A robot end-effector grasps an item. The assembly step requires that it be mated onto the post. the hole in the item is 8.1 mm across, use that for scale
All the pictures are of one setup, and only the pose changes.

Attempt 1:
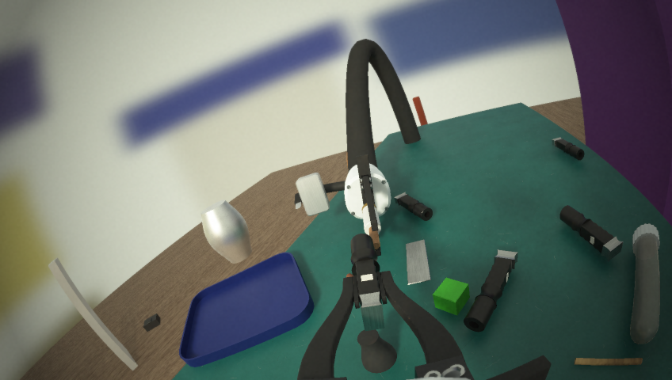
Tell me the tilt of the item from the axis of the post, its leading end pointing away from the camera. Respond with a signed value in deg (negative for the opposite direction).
1

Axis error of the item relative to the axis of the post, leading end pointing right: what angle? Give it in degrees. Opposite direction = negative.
-2

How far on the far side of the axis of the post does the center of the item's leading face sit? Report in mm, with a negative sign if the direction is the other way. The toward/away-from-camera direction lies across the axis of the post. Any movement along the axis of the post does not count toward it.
-6.0
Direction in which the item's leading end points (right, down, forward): [0.00, -0.33, 0.94]

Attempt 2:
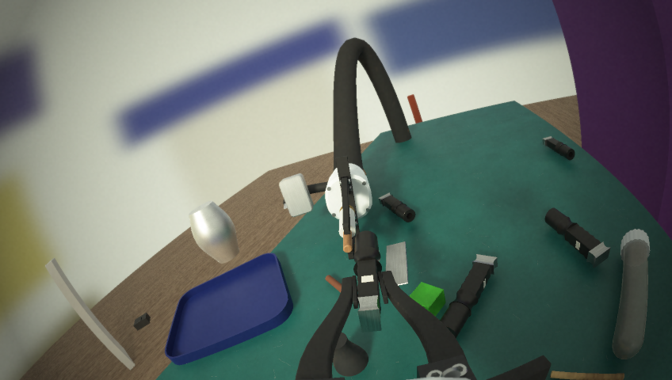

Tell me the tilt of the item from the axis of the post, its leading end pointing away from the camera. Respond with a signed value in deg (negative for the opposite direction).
-2

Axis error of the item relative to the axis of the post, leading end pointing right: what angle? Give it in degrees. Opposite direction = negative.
2

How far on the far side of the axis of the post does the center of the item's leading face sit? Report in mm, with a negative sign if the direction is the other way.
-8.1
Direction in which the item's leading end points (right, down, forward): [0.06, -0.40, 0.92]
